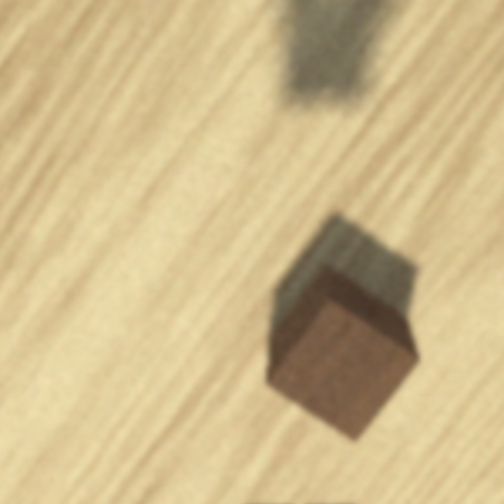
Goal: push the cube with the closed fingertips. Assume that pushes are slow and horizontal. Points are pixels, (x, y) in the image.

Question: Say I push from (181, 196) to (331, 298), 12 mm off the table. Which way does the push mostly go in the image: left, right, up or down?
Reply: right

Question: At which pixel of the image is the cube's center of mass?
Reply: (340, 350)

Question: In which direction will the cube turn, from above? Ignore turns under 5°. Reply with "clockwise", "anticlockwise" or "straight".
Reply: clockwise
